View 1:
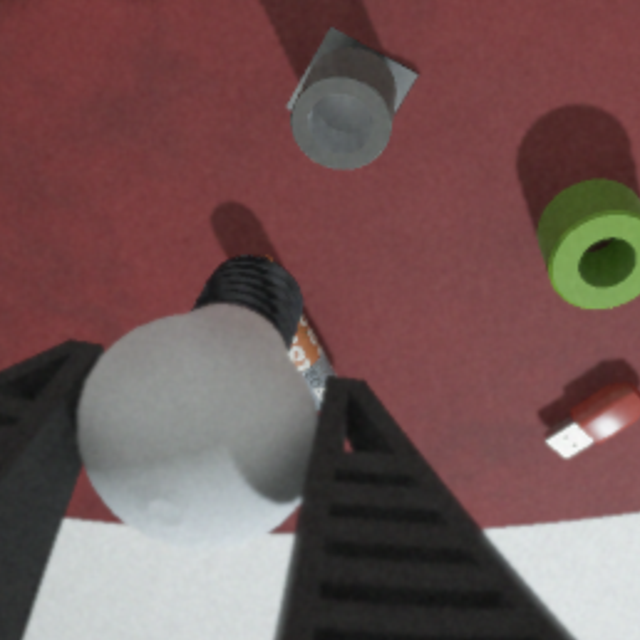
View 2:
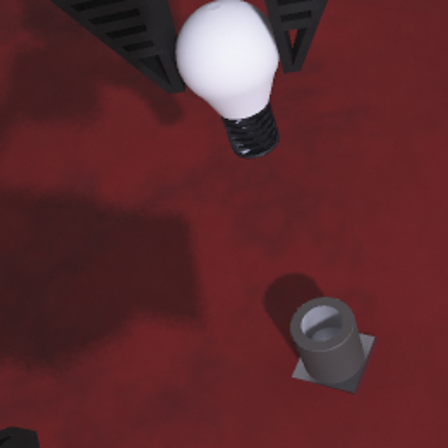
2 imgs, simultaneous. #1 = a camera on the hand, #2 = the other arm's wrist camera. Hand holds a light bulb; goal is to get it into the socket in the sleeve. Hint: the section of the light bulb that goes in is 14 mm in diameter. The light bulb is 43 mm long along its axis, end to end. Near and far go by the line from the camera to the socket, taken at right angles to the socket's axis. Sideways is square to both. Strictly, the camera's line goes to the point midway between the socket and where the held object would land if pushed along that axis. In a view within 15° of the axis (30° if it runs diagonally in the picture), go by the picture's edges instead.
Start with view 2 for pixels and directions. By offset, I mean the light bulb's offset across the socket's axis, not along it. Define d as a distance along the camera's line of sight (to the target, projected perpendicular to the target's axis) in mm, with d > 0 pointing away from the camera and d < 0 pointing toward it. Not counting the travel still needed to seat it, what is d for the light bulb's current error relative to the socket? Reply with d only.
5.9

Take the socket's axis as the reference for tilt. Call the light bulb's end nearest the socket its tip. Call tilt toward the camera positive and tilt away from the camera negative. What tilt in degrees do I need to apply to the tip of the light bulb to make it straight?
-2°

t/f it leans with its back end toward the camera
false

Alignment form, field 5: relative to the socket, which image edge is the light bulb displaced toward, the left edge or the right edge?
Left edge

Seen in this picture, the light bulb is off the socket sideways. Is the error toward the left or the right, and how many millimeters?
Toward the left, 1.9 mm

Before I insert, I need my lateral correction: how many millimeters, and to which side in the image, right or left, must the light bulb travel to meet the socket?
1.9 mm, right
